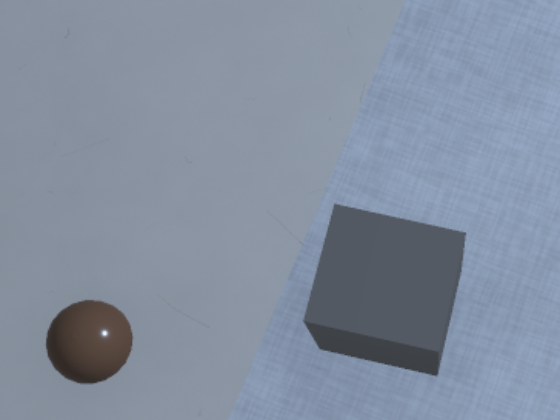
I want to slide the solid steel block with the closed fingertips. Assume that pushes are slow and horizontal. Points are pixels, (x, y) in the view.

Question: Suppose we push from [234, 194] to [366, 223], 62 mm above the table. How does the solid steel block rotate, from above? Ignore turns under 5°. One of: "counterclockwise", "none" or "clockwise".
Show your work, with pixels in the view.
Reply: In the view, it goes mostly right.
The center of mass is at [388, 294]. Projected to the push's height, it's at [386, 281].
The push's line passes above the center of mass.
Pushing right, above the center of mass, turns it clockwise.
Answer: clockwise
